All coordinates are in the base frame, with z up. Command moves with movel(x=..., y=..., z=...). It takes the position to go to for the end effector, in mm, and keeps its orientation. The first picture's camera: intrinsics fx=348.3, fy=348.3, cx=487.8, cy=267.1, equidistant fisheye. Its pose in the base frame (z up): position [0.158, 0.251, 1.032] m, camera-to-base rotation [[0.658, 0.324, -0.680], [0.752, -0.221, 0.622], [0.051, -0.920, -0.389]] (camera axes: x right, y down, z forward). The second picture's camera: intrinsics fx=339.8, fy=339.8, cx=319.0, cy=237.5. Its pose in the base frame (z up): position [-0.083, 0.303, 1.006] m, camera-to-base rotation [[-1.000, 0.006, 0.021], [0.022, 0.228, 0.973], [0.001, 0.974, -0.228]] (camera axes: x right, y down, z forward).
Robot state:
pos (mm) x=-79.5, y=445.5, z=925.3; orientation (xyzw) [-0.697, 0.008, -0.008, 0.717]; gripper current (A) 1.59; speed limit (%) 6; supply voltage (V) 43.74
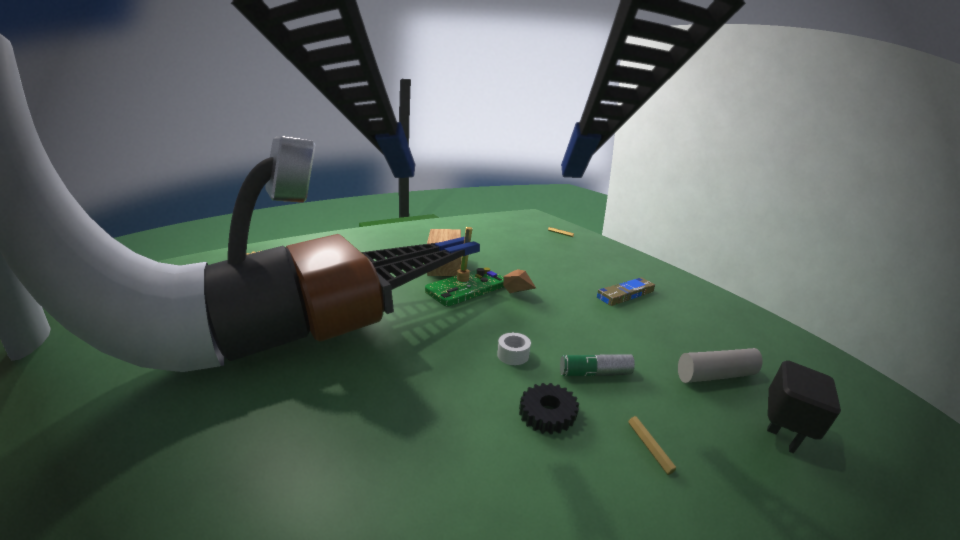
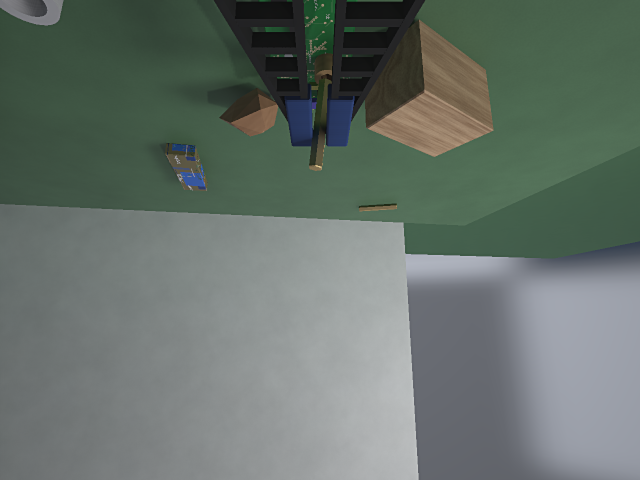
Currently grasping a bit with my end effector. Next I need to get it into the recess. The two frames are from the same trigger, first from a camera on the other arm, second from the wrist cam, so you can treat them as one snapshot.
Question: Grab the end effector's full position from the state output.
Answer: x=-79.5, y=445.5, z=925.3
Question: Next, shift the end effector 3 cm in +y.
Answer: movel(x=-79.5, y=475.5, z=925.3)
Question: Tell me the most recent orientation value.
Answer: [-0.697, 0.008, -0.008, 0.717]
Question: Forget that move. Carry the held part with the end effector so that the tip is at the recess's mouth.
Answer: movel(x=-80.4, y=446.4, z=922.9)
